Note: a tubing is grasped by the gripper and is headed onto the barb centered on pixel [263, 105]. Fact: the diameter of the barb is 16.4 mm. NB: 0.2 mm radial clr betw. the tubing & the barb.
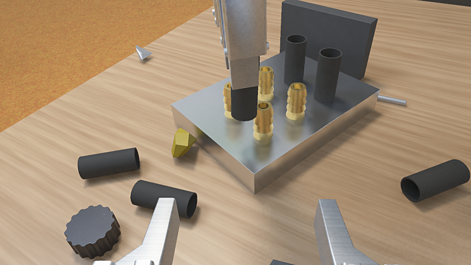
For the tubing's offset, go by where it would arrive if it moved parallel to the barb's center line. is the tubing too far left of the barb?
yes
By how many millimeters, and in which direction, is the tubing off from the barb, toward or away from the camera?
11.2 mm toward the camera
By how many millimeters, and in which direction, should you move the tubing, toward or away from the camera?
11.2 mm away from the camera
